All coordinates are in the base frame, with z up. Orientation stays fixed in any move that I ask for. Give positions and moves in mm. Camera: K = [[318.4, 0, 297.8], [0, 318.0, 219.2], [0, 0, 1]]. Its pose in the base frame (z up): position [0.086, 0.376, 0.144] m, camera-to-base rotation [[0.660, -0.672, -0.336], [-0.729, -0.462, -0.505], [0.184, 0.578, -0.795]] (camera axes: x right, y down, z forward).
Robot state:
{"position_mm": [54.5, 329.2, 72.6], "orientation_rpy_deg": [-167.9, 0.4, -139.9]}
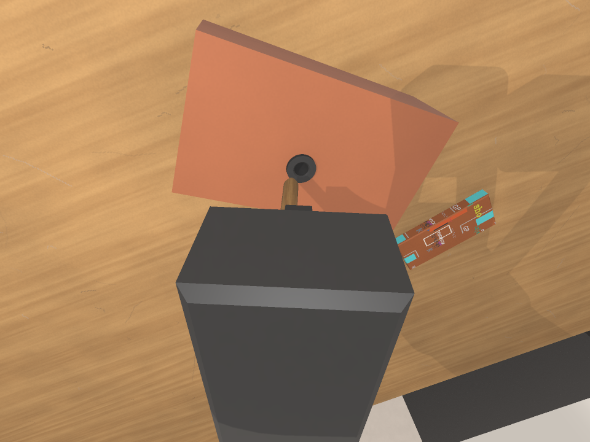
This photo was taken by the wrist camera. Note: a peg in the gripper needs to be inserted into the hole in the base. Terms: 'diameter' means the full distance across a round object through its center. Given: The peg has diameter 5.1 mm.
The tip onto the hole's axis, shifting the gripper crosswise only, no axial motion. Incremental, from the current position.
[3.2, -4.2, 0.0]
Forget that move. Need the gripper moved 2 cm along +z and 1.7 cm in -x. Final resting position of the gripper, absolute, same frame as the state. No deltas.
[37.5, 329.2, 92.6]
